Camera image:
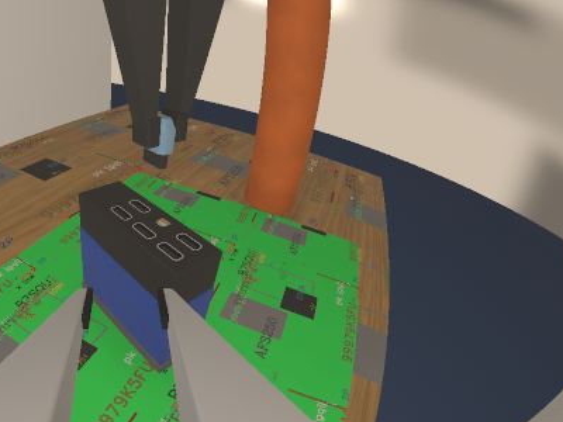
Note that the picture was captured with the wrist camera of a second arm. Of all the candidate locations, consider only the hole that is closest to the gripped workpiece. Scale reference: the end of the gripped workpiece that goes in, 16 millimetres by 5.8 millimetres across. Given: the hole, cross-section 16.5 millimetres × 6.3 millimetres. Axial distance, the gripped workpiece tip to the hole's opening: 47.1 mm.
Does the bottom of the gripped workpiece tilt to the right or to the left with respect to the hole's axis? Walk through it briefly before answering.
Bottom at [154, 163]
20 mm back along its center line: [159, 128]
If it were straight, that would be at [156, 129]
The difference has a component of 2.3 px to the right
At about 1.91 px/mm, that's 2.3 / 1.91 = 1.2 mm
Its top leans asin(1.2 / 20) = 3° that way, so its bottom points to the left
Final answer: left
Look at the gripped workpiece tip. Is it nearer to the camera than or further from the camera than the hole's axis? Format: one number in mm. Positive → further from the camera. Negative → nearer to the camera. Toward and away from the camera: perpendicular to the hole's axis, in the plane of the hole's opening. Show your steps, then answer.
Bottom at [154, 163], hole at [143, 230]
Gap along the axis ≈ 47.1 mm
Pushed straight in, it lands at [149, 233]
Its miss has a component of 2.3 px nearer to the camera
Scale that way ≈ 0.94 px/mm
Offset = 2.3 / 0.94 = 2.4 mm
Final answer: -2.4
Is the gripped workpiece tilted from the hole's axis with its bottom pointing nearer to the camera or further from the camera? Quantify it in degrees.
3° nearer
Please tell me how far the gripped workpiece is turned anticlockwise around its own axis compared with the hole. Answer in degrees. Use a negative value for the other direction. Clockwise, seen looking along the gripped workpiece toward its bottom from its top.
-1
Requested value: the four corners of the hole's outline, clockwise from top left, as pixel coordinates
[132, 225], [139, 222], [156, 235], [148, 238]
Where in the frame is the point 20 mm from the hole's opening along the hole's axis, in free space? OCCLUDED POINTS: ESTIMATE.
[145, 203]
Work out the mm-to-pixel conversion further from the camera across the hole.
0.9
